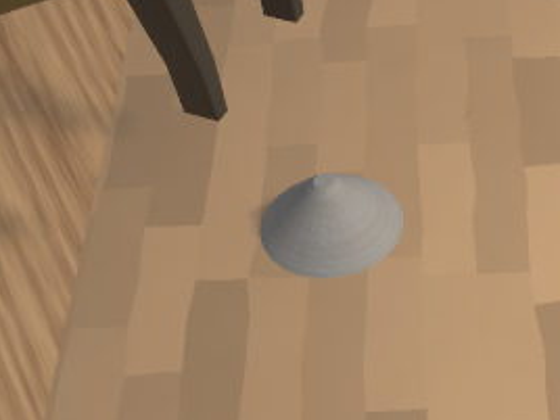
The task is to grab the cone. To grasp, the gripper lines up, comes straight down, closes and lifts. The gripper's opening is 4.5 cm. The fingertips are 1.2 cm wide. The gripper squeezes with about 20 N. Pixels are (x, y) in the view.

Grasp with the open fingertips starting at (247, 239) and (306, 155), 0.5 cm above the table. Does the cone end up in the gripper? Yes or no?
No
